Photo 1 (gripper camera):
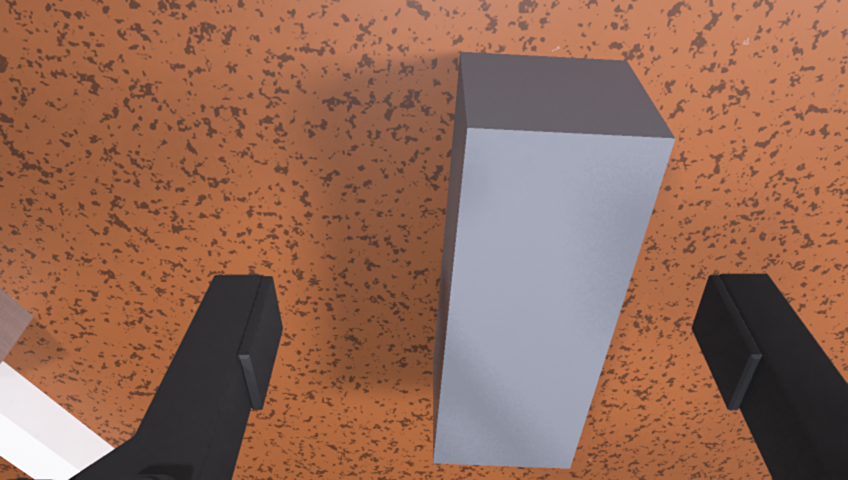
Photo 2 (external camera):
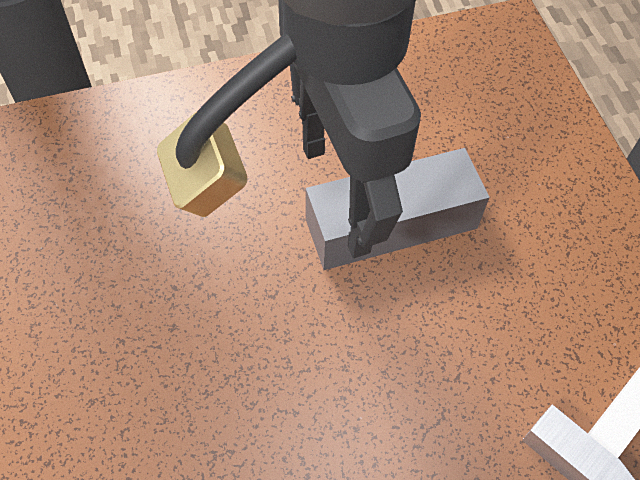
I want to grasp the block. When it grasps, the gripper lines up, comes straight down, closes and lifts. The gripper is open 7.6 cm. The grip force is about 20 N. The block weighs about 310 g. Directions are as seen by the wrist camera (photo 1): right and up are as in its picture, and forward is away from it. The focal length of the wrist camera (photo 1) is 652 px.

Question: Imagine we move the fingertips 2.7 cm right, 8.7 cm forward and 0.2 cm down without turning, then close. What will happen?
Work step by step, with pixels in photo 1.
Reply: Open fingertips: [425, 281] and [667, 280]
Their height above the table: 3.4 cm
Way in: clear.
The fingers overlap it by 1.5 cm from their tips.
Width at the pads: 5.0 cm
Once gripped, the pads press on it head-on.
Weight: about 310 g
Center of mass: [520, 281], 0.9 cm horizontally from the middle of where it's gripped
The pads can hold that.
Answer: It's held firmly, and lifts cleanly.

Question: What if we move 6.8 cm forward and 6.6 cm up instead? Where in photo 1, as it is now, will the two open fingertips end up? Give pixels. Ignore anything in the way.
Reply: [331, 50] and [598, 48]

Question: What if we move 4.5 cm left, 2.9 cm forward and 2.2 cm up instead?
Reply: [107, 191] and [443, 189]
